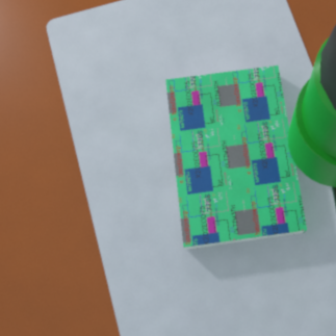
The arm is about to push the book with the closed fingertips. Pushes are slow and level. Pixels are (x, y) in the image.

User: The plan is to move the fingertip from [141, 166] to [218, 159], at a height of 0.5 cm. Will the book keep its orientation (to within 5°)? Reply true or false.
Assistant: true
